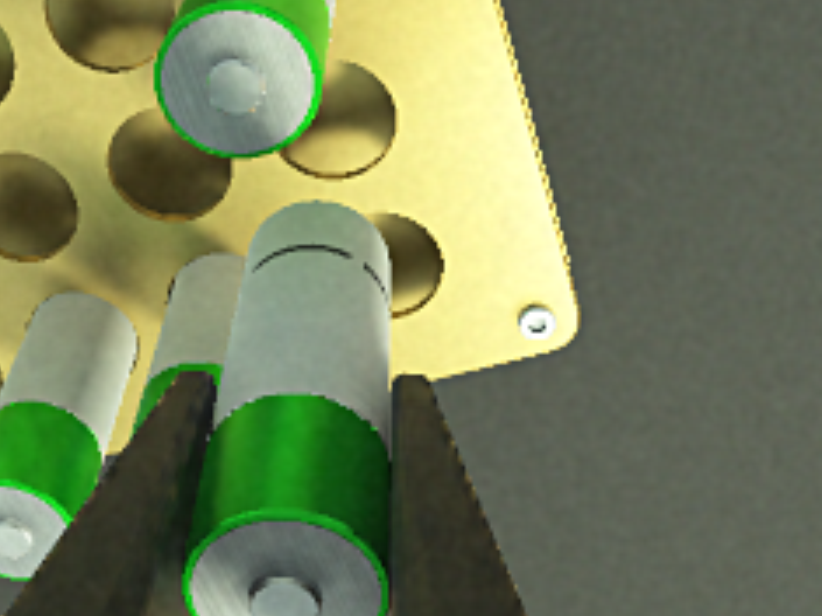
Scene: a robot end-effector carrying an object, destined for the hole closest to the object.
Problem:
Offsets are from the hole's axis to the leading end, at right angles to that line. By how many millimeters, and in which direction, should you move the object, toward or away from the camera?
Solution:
4.8 mm toward the camera
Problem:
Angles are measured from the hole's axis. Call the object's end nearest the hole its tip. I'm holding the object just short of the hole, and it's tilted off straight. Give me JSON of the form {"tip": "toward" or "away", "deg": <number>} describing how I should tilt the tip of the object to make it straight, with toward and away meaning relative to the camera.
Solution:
{"tip": "toward", "deg": 3}
